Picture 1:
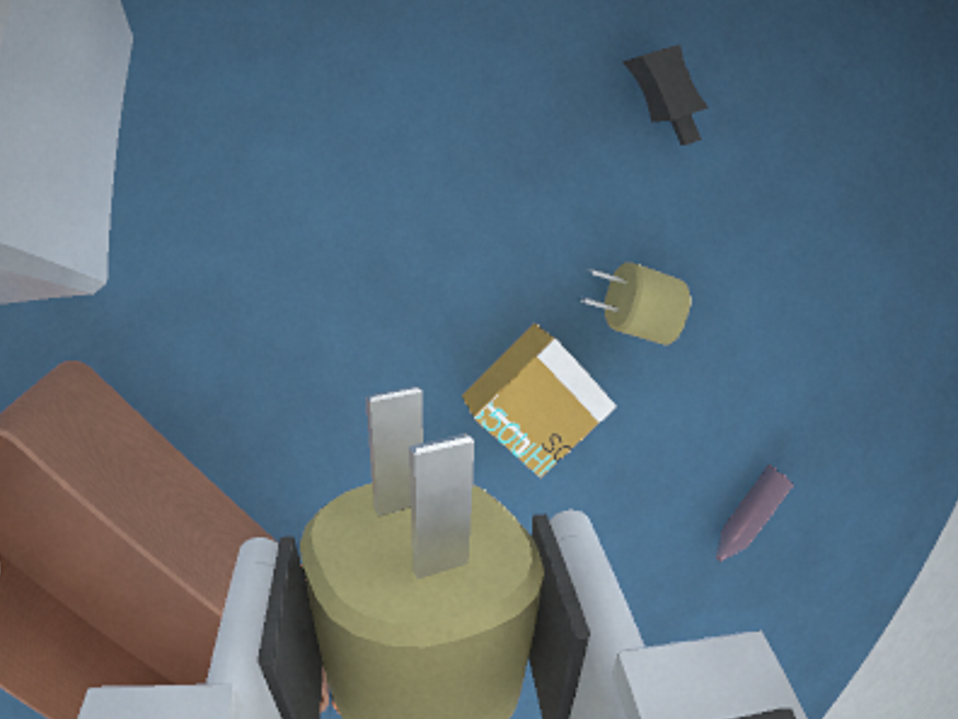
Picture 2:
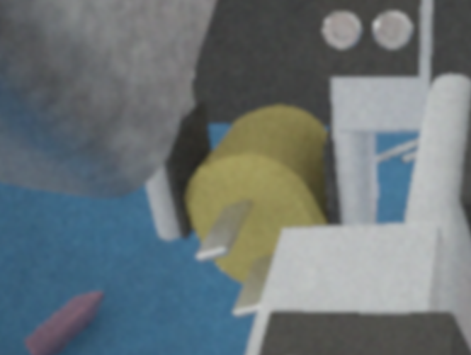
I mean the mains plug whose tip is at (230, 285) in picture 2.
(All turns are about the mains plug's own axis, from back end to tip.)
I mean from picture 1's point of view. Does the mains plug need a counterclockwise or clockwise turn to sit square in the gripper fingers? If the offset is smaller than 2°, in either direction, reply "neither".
clockwise

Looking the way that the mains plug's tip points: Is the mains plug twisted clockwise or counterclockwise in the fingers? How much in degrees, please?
clockwise, 20°

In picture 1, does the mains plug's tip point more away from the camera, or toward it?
toward
